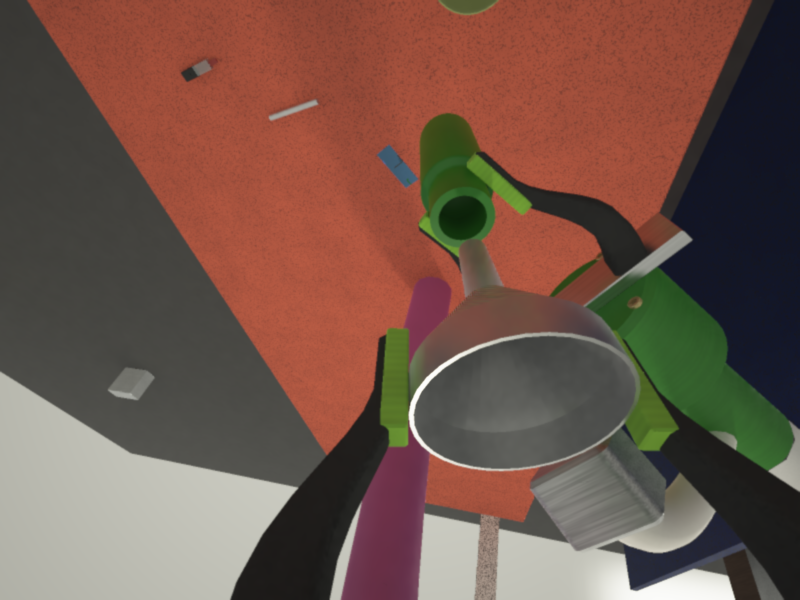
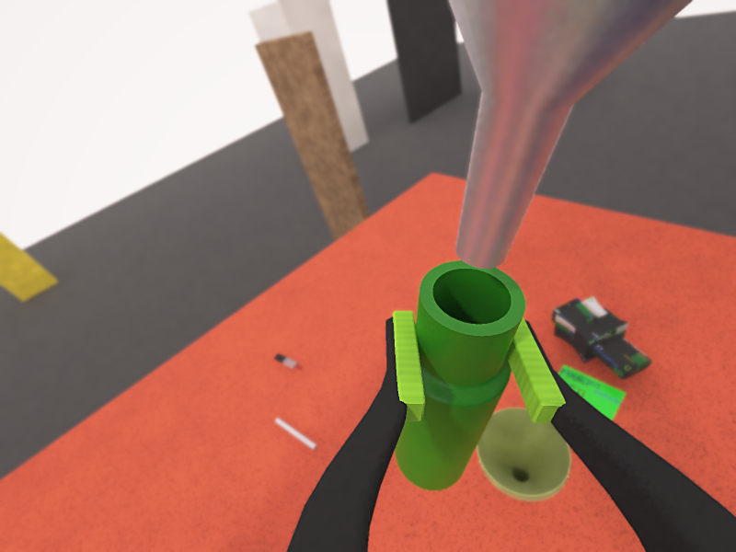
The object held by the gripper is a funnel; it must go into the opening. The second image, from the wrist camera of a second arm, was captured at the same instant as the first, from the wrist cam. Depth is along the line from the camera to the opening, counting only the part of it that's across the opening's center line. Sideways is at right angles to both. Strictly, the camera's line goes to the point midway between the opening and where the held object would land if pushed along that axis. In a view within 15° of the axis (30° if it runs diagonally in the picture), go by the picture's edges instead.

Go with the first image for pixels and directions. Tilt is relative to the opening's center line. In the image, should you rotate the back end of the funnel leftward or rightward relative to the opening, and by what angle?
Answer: Leftward, 2°
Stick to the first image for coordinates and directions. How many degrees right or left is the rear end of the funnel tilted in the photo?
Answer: 2° right.
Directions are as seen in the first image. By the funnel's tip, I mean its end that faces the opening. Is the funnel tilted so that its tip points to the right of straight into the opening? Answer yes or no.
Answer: no
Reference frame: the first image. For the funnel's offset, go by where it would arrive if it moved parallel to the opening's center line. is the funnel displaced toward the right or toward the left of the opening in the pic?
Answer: toward the right
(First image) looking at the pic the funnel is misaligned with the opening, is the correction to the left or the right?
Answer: to the left
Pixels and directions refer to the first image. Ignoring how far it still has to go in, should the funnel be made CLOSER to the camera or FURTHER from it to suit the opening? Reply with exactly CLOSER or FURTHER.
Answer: CLOSER
